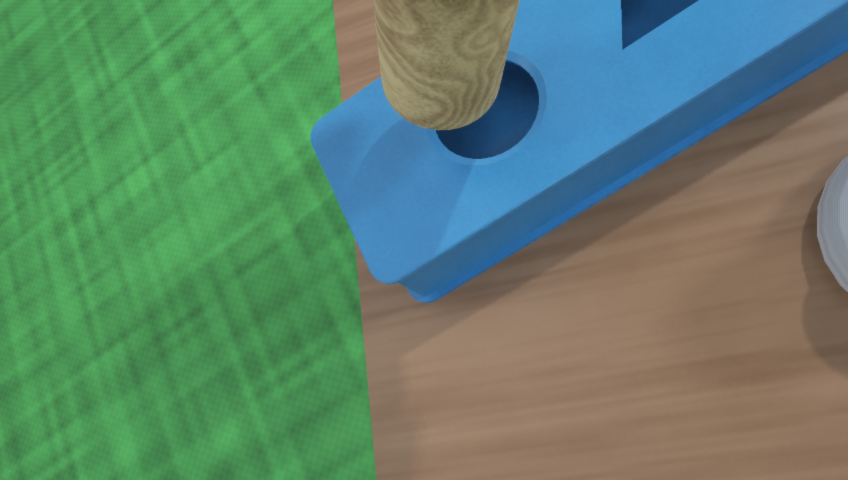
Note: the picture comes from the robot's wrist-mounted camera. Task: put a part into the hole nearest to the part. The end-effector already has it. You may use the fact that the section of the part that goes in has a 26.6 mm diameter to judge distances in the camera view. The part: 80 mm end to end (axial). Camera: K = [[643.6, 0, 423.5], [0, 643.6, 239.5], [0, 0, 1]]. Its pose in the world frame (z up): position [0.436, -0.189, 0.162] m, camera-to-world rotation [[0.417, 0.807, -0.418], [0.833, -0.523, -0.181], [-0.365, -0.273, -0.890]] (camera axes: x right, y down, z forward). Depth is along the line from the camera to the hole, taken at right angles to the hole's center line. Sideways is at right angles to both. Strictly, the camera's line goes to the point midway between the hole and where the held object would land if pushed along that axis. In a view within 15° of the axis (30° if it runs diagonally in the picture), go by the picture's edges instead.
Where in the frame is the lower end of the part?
(440, 76)

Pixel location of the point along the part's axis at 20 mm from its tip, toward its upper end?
(444, 21)

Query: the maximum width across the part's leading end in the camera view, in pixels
118 px

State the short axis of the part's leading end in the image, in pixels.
104 px

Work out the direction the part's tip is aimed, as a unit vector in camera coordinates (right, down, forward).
[-0.01, 0.28, 0.96]

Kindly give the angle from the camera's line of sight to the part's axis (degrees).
31°

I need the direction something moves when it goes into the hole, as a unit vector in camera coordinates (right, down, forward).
[0.36, 0.27, 0.89]

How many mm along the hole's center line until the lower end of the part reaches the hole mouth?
16.5 mm

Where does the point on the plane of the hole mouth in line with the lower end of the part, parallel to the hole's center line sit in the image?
(463, 109)

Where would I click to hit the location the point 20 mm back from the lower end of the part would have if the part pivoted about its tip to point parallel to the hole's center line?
(406, 25)

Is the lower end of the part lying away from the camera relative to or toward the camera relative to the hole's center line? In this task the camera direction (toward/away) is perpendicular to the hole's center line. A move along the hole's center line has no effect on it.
Away

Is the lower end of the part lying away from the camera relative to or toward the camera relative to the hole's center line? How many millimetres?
Away, 2.3 mm

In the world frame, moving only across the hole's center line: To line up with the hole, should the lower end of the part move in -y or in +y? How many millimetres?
+y, 4.5 mm

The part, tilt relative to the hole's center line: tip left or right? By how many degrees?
Left, 19°

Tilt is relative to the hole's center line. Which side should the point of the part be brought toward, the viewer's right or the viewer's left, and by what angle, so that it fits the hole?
The viewer's right, 19°

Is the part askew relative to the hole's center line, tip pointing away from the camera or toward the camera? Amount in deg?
Away, 11°

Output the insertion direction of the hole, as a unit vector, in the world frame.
[0.00, 0.00, -1.00]

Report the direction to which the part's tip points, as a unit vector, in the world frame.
[-0.18, -0.33, -0.93]

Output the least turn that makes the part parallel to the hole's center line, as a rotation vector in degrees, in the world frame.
[19, -10, 0]

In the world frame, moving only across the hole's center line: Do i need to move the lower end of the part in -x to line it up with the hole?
No
